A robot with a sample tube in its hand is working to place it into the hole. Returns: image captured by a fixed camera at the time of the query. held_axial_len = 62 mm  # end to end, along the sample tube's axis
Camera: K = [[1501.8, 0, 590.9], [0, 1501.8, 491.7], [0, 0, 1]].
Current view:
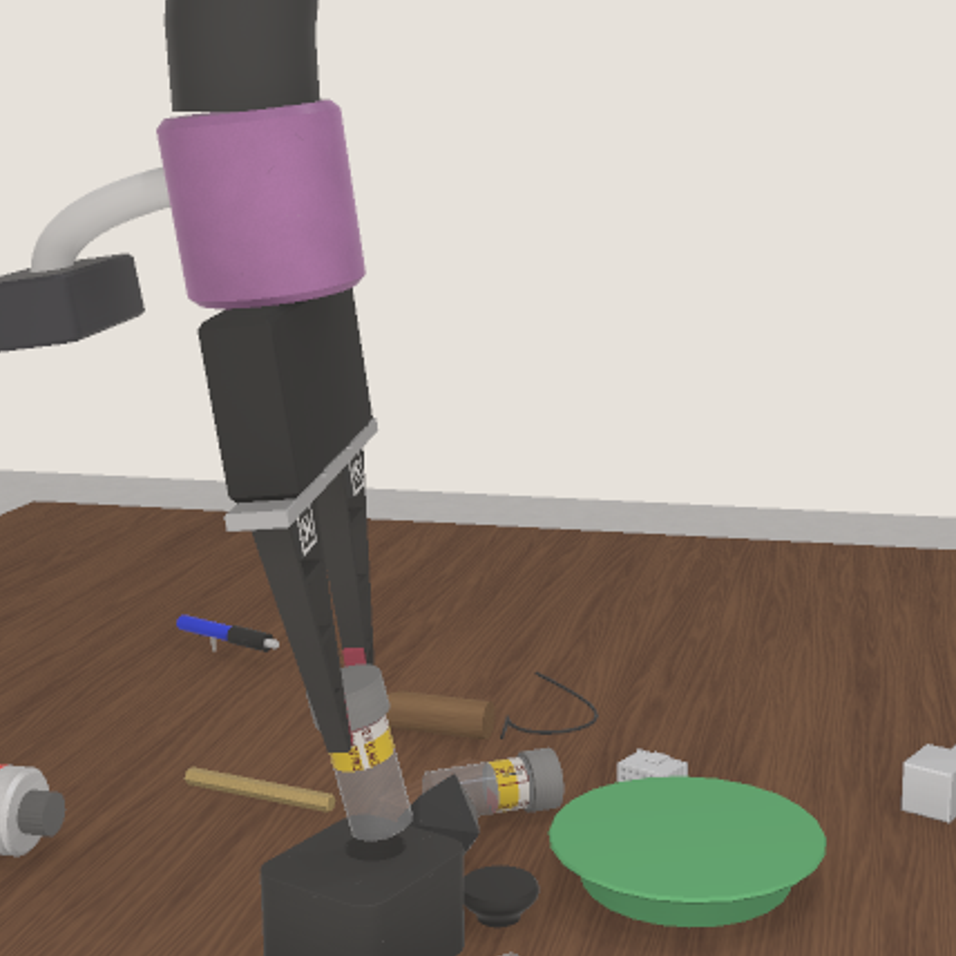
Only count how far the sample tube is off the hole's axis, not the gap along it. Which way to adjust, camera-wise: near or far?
Far.
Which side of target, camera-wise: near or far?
Near.
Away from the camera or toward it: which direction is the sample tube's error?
Toward the camera.
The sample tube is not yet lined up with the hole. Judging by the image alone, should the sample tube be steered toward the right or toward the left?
Toward the left
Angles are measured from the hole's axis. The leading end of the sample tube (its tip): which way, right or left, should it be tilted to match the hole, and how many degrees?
Left, 12°
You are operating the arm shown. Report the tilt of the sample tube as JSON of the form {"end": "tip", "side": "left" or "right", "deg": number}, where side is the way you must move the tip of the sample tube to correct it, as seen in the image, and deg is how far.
{"end": "tip", "side": "left", "deg": 12}
